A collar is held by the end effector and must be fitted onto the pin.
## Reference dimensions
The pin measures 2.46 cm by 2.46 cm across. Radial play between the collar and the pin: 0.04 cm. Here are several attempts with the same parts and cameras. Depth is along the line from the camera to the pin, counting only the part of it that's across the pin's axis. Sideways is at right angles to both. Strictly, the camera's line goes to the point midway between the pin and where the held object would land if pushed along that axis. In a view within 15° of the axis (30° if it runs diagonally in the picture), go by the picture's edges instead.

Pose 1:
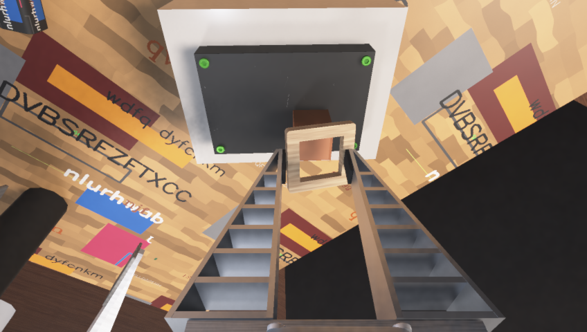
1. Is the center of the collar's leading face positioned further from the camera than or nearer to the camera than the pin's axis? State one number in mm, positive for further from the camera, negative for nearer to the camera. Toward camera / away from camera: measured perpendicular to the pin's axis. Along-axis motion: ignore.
-7.8
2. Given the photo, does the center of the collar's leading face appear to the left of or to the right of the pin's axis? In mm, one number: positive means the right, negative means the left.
1.9
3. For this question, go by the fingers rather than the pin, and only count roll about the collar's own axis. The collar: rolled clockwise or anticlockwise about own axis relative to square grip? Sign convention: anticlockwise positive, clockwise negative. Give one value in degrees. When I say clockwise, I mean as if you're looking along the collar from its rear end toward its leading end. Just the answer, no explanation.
1.5
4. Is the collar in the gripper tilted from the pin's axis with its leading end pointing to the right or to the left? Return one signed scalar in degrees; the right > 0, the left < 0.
-13.8
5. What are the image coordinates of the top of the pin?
[313, 147]
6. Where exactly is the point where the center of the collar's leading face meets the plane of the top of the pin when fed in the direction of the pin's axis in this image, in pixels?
[314, 136]

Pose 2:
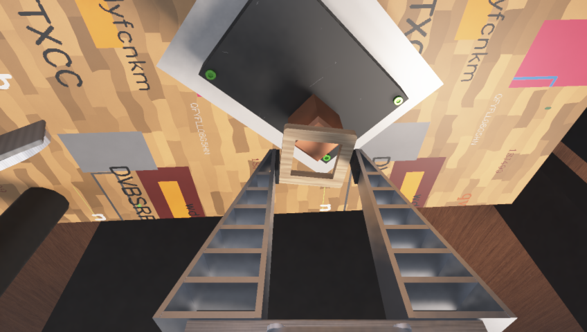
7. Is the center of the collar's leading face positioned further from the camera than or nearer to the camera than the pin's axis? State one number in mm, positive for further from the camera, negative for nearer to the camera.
-0.7
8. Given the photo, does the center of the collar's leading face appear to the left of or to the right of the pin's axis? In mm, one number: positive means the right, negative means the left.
-3.2
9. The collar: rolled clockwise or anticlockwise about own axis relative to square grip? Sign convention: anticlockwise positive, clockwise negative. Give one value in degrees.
-6.8
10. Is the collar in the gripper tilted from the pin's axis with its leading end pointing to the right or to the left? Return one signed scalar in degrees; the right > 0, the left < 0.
2.3
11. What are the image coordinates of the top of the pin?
[318, 142]
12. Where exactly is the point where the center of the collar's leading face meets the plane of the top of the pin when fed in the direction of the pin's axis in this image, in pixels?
[312, 142]

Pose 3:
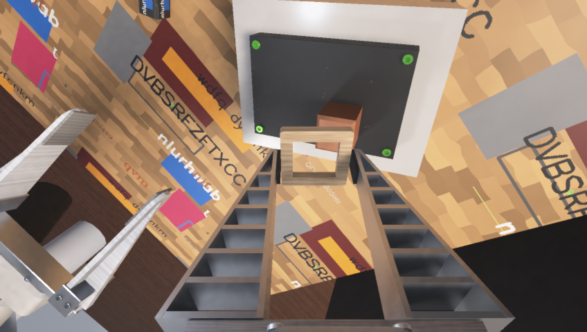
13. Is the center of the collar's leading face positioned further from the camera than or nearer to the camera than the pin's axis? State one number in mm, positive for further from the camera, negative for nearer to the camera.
1.9
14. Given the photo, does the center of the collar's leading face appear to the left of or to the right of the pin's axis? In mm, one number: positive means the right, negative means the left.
-4.2
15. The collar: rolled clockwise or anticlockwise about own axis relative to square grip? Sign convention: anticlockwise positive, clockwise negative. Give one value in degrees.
0.0
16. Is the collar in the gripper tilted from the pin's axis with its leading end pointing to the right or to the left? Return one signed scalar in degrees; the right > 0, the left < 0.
-21.5
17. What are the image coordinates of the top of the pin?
[333, 136]
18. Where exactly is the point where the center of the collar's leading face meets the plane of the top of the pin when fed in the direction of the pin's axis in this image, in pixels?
[326, 135]
